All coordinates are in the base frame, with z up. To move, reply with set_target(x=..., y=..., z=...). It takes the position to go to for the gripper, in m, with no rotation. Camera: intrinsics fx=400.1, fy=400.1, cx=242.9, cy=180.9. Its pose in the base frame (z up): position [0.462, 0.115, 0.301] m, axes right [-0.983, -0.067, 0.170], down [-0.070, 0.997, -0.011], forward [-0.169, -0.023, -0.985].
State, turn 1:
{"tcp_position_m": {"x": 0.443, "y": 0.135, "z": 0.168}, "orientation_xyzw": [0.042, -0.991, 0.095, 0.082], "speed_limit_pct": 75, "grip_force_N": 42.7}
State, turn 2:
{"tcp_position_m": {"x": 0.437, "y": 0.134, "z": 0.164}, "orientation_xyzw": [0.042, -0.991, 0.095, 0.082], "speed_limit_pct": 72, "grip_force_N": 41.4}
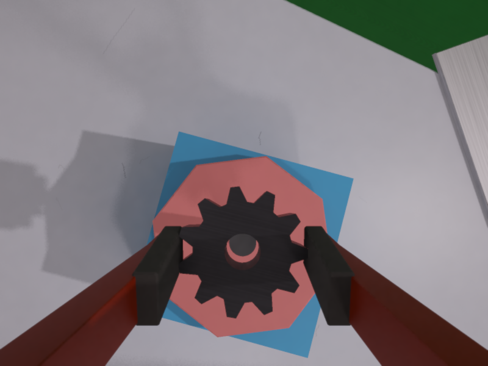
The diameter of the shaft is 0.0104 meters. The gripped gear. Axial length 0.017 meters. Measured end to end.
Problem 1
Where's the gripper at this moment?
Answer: {"x": 0.437, "y": 0.134, "z": 0.164}
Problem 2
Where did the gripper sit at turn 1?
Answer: {"x": 0.443, "y": 0.135, "z": 0.168}
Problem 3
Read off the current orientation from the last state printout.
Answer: [0.042, -0.991, 0.095, 0.082]
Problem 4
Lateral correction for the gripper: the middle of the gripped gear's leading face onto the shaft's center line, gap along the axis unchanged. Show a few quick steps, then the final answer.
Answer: Now at {"x": 0.437, "y": 0.134, "z": 0.164}
Move by {"x": 0.000, "y": -0.001, "z": 0.000}
x: 0.437 + 0.000 = 0.437
y: 0.134 - 0.001 = 0.133
z: 0.164 + 0.000 = 0.164
So: set_target(x=0.437, y=0.133, z=0.164)
